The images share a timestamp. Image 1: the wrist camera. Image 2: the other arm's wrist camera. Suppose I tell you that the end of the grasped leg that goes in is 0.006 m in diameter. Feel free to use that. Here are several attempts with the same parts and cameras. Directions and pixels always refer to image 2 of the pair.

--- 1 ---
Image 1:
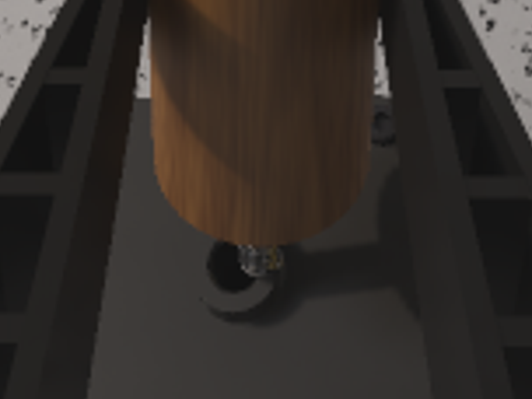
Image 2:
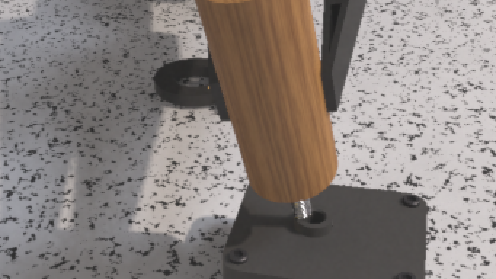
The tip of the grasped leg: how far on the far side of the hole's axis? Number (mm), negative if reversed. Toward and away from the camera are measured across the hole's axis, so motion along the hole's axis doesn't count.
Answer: 0
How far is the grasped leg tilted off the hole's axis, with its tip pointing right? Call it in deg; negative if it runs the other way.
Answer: 10
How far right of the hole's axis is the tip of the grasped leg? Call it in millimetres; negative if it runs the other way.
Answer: -4
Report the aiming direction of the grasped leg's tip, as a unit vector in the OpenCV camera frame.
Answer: [0.21, 0.62, 0.76]
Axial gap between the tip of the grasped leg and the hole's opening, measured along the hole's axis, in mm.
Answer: 1 mm

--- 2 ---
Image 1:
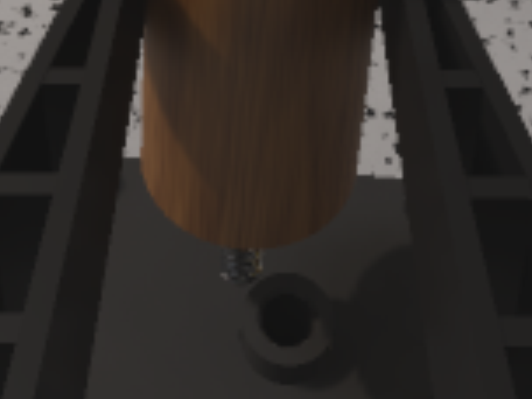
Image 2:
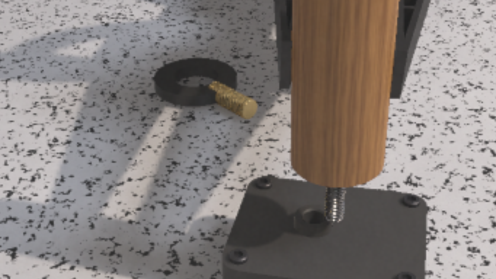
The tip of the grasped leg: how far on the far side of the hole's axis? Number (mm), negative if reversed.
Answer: -5
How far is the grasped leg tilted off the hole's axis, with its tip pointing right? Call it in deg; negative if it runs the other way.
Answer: 2
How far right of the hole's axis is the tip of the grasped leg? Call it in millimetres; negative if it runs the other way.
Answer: 6
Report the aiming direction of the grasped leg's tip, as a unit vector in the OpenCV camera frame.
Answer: [0.04, 0.78, 0.63]
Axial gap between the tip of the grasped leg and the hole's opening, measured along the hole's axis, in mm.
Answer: 4 mm
